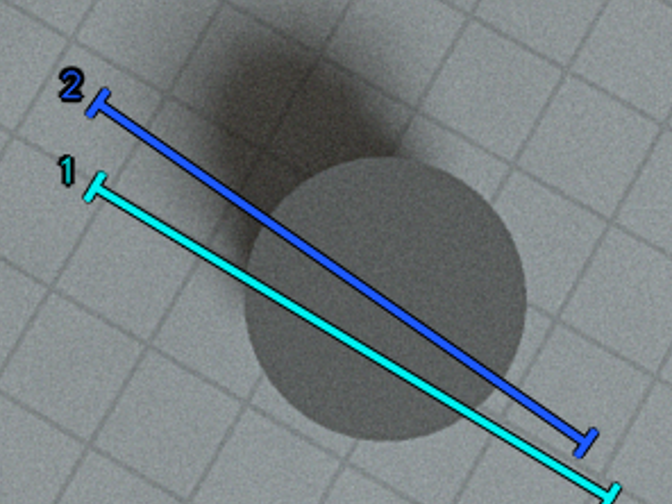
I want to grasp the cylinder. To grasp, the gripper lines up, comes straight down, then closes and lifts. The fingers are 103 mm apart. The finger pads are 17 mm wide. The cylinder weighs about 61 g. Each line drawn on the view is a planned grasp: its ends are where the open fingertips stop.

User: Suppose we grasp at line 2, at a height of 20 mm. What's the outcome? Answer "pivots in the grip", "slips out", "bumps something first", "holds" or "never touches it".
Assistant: holds
